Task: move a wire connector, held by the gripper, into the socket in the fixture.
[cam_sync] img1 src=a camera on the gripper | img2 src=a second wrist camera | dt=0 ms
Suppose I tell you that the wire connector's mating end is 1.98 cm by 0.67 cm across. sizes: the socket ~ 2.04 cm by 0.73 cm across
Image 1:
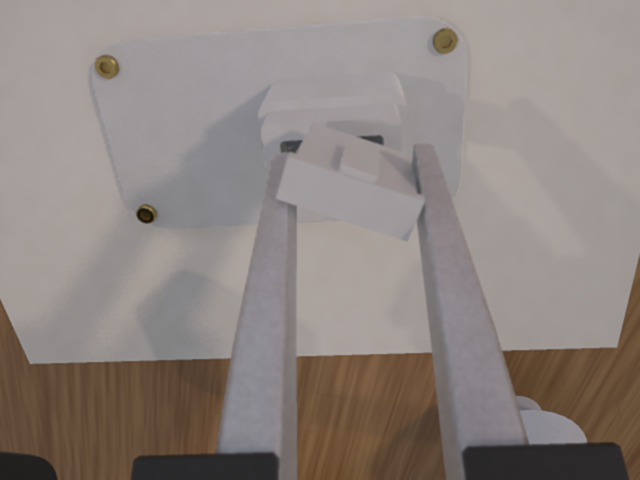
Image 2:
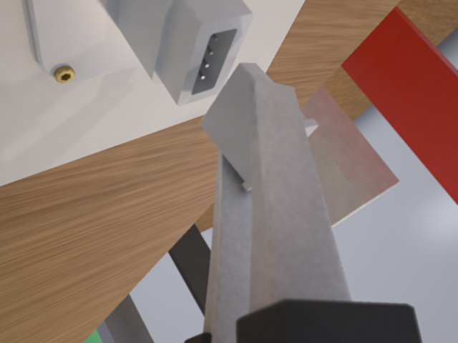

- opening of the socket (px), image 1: (332, 155)
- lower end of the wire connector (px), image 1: (357, 155)
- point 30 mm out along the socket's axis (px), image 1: (326, 228)
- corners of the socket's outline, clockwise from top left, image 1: (279, 141), (383, 134), (384, 169), (283, 175)
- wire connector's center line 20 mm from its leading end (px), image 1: (349, 196)
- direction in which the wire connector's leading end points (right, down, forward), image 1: [0.12, -0.44, 0.89]
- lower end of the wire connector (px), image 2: (226, 94)
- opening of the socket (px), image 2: (212, 64)
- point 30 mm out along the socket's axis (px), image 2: (285, 166)
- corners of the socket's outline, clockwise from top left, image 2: (210, 34), (238, 27), (214, 88), (190, 95)
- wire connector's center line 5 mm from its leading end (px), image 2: (238, 108)
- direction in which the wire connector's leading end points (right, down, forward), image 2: [-0.59, -0.75, 0.31]
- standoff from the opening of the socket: 5.8 mm
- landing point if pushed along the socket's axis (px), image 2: (213, 76)
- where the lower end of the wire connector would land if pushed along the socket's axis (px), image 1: (357, 144)
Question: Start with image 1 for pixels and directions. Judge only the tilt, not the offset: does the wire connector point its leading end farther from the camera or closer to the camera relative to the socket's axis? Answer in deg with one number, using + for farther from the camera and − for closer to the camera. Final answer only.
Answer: 2.7
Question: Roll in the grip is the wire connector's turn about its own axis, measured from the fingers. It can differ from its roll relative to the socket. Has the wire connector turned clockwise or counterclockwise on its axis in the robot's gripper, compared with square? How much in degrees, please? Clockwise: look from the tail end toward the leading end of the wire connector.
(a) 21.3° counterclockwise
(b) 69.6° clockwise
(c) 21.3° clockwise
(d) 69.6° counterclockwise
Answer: c
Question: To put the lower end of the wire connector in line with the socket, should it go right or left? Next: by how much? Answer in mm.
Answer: left, 4.8 mm
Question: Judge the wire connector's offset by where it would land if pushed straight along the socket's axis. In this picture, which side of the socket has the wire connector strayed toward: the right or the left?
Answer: It has strayed toward the right.
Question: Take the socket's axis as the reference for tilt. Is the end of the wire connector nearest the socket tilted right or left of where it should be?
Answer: right
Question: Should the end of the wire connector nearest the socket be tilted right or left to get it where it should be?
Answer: left
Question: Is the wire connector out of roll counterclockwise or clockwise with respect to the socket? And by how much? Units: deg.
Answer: clockwise, 21.1°
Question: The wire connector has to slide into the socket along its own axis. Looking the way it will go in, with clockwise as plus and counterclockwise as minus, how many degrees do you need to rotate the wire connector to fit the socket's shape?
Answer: -21.1°
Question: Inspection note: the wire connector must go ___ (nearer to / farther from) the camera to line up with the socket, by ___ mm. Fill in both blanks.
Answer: Farther from, 2.4 mm
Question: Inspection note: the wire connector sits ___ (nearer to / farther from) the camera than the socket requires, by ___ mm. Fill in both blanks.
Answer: Nearer to, 2.4 mm
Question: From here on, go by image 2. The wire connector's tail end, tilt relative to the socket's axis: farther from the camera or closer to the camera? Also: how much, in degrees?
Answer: closer, 1.3°
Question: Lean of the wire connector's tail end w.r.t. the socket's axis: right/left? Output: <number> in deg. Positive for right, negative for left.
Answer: 4.8
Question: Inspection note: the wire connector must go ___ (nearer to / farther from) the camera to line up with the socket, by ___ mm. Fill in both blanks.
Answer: Nearer to, 5.2 mm
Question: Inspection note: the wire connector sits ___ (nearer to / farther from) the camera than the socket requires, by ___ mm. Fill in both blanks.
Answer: Farther from, 5.2 mm
